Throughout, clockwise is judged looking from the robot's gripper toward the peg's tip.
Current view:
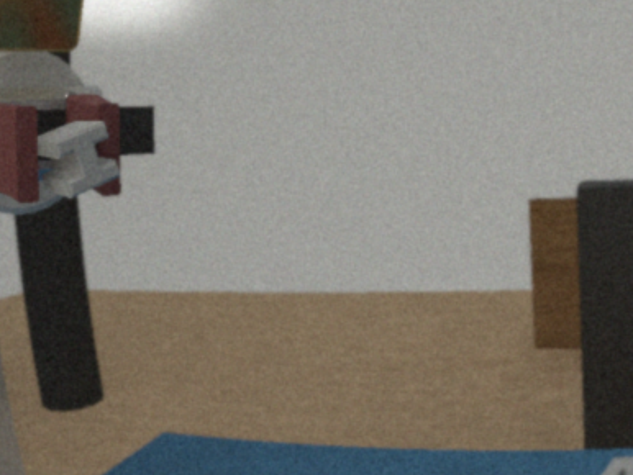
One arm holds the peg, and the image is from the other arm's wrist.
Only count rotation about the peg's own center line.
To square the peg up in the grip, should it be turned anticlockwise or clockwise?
anticlockwise
